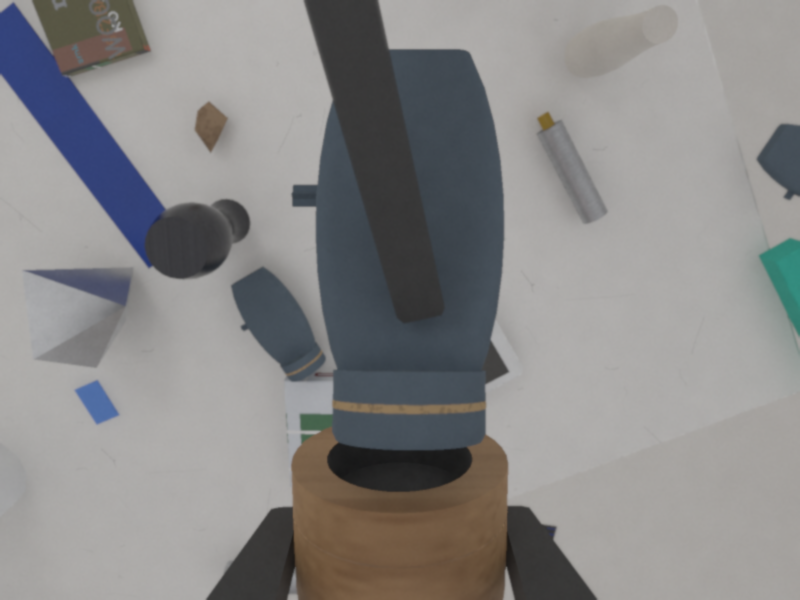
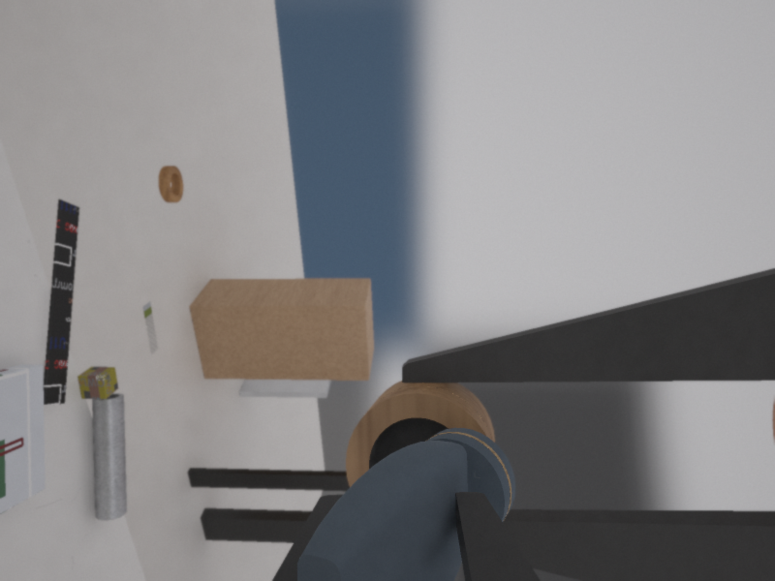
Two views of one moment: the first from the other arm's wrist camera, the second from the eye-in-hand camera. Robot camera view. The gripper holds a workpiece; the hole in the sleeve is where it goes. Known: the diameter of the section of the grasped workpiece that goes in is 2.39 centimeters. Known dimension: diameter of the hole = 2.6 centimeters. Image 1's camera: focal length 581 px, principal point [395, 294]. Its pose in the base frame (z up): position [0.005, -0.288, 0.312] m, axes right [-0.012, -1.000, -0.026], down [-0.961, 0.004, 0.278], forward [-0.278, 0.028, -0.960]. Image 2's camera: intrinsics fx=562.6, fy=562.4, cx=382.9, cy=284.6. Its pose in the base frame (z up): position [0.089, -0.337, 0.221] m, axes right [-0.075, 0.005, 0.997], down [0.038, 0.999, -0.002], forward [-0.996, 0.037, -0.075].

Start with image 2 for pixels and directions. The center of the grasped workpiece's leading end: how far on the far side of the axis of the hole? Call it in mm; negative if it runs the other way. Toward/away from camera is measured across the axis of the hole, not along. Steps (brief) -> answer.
Image 2: tip at [465, 477], hole at [419, 468]
Image 1: tip at [408, 438], hole at [399, 455]
Let g be the gap along the axis, d the offset away from image 2's camera, and s the offset to the right in image 2
s ≈ 11.5 mm
In image 2 it looks -2.0 mm out along the axis: 0.36 g + 0.93 d - 0.1 s = -2.0
In image 1 it looks 2.5 mm out along the axis: 0.9 g + 0.1 d - 0.42 s = 2.5
Solving: g = 8.6 mm, d = -4.2 mm
Answer: -4.2

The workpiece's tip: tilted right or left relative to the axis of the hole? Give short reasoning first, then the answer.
Tip at [465, 477]
30 mm back along its center line: [414, 530]
If it were straight, that would be at [459, 538]
The difference has a component of 45.2 px left
At about 5.53 px/mm, that's 45.2 / 5.53 = 8.2 mm
Its back end leans asin(8.2 / 30) = 16° that way, so its tip points right
Answer: Right
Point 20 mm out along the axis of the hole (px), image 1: [398, 347]
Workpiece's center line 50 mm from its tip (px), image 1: [409, 130]
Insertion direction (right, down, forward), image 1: [0.01, 0.99, 0.17]
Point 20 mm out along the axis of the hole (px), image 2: [407, 501]
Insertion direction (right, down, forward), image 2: [0.18, -0.04, 0.98]
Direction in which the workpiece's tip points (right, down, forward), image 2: [0.45, -0.03, 0.89]
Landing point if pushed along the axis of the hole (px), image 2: [467, 464]
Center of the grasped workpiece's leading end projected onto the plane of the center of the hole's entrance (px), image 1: [409, 489]
